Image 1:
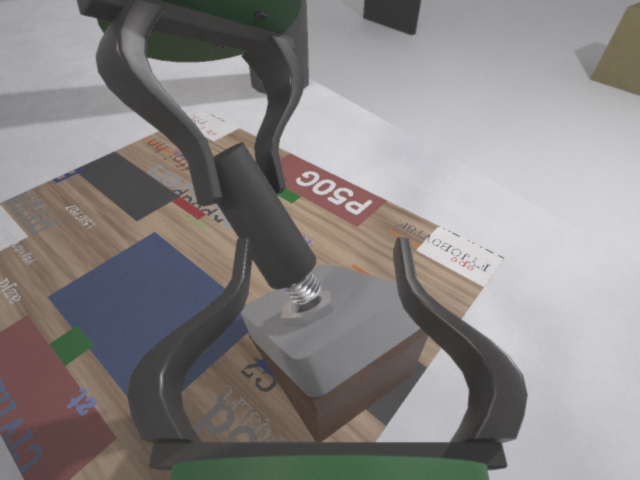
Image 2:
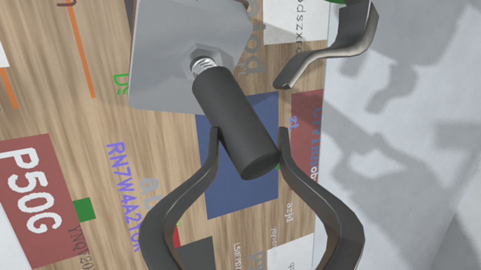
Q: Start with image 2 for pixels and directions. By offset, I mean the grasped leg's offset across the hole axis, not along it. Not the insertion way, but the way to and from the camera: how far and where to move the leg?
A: 3.5 mm farther from the camera
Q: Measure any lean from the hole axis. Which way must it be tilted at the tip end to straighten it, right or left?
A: right
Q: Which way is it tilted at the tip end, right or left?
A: left
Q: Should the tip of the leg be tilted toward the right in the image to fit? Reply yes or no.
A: yes
